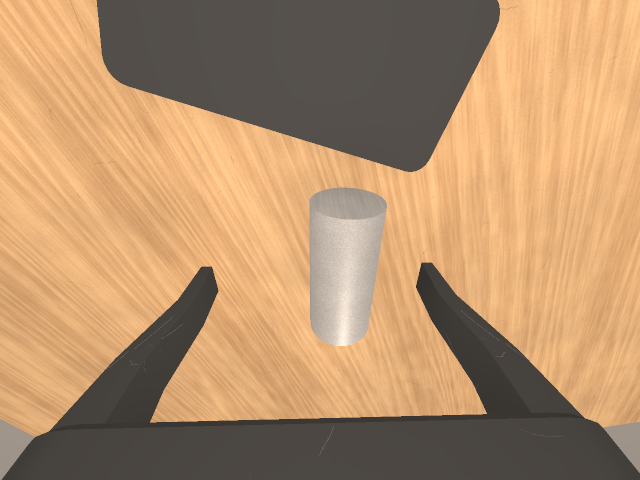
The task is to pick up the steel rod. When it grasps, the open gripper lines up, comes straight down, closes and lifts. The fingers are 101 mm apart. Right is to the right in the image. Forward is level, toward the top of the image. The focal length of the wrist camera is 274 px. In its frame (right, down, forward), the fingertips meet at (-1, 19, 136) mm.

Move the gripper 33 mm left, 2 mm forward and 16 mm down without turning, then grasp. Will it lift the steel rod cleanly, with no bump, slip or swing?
No

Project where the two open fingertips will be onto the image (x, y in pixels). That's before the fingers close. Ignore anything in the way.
(162, 257) and (349, 254)

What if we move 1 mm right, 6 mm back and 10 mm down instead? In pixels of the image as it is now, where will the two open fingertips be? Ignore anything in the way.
(225, 275) and (412, 272)

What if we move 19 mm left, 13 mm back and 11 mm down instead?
(191, 284) and (373, 280)
